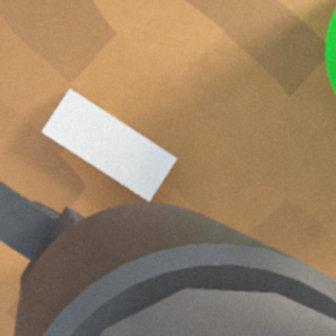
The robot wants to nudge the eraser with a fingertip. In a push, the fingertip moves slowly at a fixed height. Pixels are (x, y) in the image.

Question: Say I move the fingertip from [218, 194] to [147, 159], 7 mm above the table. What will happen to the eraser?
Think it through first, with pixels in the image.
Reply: In the image, it goes mostly left.
The center of mass is at [108, 144].
The push's line passes through the center of mass.
Pushing left, through the center of mass, slides it with almost no turn.
Answer: It slides along with almost no turn.
